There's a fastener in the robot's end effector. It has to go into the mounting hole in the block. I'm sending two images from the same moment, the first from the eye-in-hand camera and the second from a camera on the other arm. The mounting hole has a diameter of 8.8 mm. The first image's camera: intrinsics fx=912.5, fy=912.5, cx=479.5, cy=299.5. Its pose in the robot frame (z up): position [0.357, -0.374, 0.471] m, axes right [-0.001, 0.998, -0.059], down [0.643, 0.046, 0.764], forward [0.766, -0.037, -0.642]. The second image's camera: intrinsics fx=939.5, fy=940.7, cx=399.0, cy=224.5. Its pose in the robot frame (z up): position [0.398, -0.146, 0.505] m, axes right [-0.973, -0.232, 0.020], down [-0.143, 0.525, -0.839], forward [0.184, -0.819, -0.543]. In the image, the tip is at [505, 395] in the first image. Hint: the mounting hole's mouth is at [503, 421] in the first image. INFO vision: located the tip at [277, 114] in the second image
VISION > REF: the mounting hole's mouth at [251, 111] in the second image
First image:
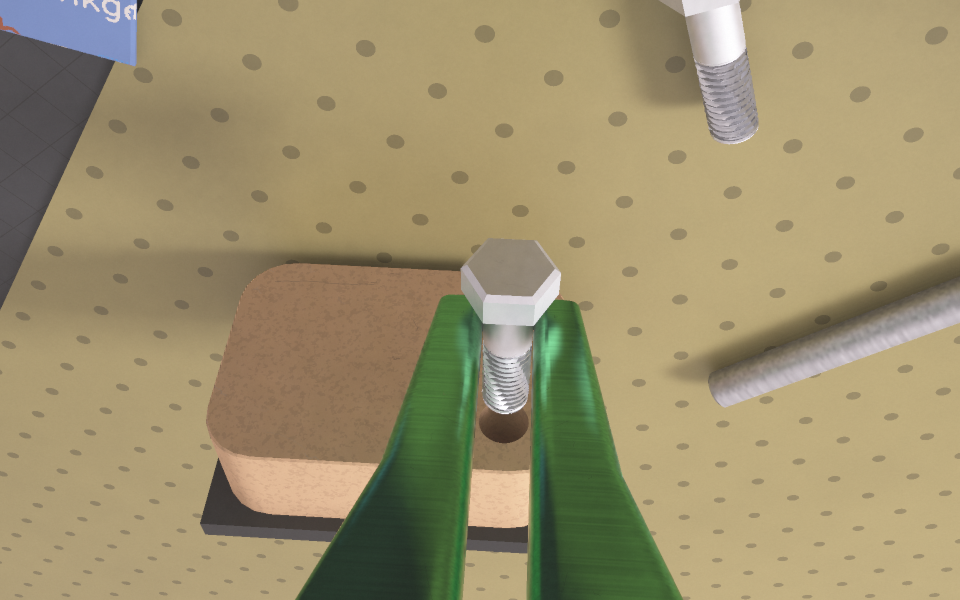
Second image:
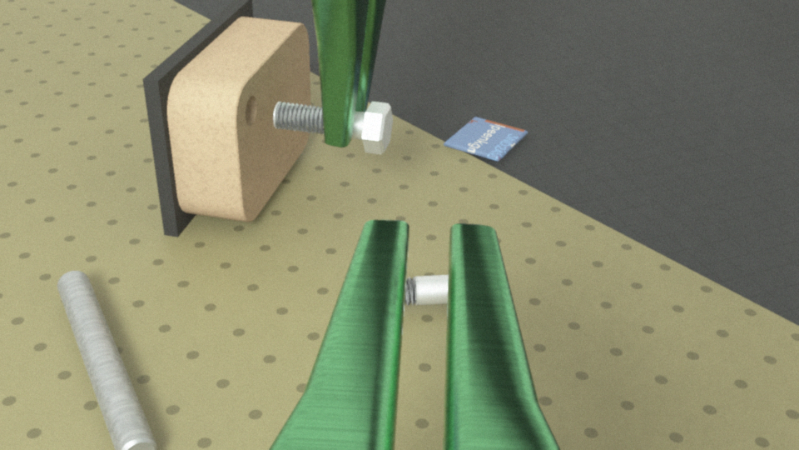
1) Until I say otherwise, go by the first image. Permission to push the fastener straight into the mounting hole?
Yes. It's lined up and straight, so guide it straight in.
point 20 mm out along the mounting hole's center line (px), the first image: [507, 353]
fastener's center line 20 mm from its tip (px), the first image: [508, 321]
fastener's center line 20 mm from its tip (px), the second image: [344, 123]
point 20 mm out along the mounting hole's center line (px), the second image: [317, 119]
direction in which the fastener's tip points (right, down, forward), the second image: [-0.97, -0.15, 0.19]
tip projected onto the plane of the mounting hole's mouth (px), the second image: [251, 111]
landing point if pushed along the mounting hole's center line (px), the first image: [503, 421]
